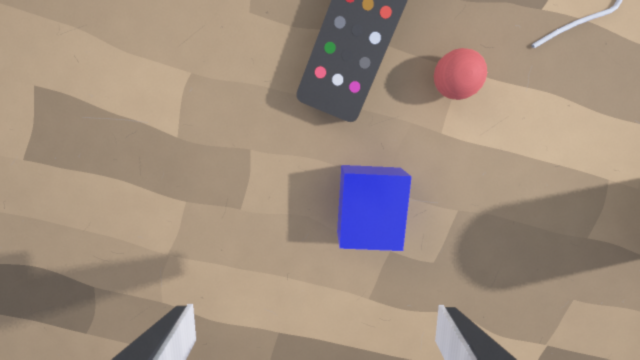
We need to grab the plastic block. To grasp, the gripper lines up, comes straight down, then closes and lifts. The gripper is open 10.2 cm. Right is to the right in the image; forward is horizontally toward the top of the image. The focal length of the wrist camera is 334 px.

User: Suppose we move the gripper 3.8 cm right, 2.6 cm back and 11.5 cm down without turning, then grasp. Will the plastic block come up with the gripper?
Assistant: No

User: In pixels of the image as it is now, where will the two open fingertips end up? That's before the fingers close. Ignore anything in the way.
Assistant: [300, 255] and [431, 256]
